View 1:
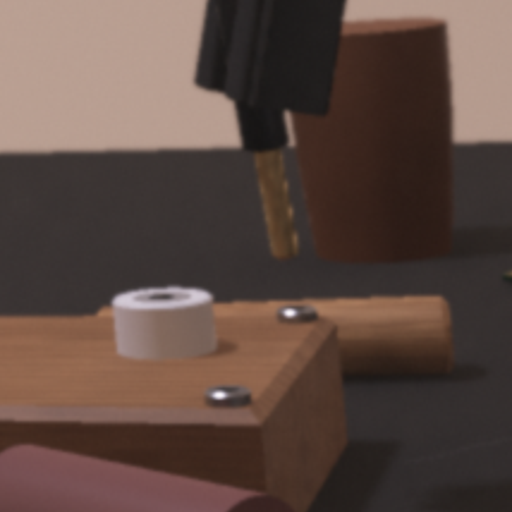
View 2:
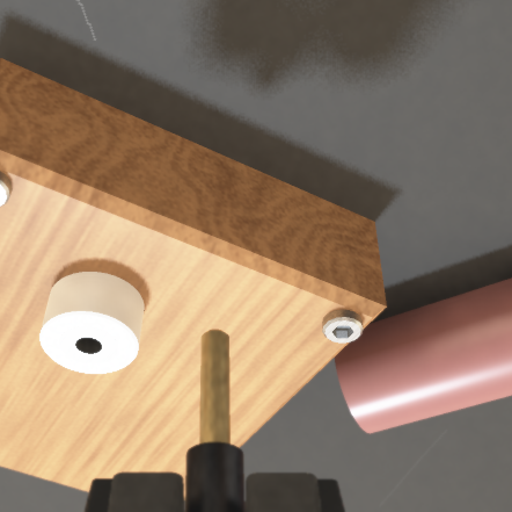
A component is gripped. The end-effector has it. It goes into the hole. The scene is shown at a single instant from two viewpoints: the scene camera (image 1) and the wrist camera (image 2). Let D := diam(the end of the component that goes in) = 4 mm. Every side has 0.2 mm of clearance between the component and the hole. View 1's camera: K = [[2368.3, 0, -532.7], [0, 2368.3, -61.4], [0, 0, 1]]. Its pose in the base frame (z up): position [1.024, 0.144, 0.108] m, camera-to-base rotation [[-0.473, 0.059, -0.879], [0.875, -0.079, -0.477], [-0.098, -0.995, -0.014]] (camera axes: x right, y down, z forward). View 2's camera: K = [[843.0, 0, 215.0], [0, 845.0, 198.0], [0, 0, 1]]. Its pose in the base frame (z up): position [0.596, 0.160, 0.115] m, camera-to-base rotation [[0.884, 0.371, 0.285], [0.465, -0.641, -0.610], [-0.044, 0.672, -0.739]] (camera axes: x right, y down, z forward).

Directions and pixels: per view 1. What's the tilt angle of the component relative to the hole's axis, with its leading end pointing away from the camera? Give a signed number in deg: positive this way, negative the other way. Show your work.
If it were straight, the component would be seen about 80° from end-on
It's seen about 76° from end-on
Its back end leans 80 - 76 = 4° toward the camera, so its leading end points away from the camera
Answer: 4

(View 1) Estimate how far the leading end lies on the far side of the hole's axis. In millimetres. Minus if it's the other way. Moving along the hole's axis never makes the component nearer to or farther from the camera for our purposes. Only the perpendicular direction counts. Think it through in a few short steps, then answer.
View 1: leading end at (286, 256), hole at (161, 297)
View 2: leading end at (215, 334), hole at (88, 345)
Let g be the gap along the axis, d the offset away from view 1's camera, and s the offset to the right in view 1
s ≈ 19.8 mm
In view 1 it looks 5.4 mm out along the axis: 0.98 g + 0.18 d = 5.4
In view 2 it looks 17.2 mm across the axis (right is positive): -1.0 d + 0.06 s = 17.2
Solving: g = 8.5 mm, d = -16.0 mm
Answer: -16.0

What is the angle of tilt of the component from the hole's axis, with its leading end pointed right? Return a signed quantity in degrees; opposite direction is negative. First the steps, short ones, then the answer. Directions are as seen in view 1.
Leading end at (286, 256)
20 mm back along its center line: (263, 133)
If it were straight, that would be at (274, 131)
The difference has a component of 11.0 px left
At about 6.67 px/mm, that's 11.0 / 6.67 = 1.6 mm
Its back end leans asin(1.6 / 20) = 5° that way, so its leading end points right
Answer: 5

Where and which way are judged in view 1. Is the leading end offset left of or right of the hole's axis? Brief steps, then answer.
Leading end at (286, 256), hole at (161, 297)
Gap along the axis ≈ 8.5 mm
Pushed straight in, it lands at (291, 310)
Its miss has a component of 127.6 px right
Scale that way ≈ 6.44 px/mm
Offset = 127.6 / 6.44 = 19.8 mm
Answer: right

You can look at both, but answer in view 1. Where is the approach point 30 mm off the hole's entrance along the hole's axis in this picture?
(145, 118)

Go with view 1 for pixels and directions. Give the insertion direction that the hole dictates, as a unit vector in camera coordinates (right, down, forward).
[0.10, 1.00, 0.01]

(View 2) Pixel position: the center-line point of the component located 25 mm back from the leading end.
(214, 509)

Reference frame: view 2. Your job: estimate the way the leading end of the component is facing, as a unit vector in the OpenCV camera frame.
[0.00, -0.74, 0.67]

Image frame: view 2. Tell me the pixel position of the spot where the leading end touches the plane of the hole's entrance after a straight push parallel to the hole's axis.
(217, 289)
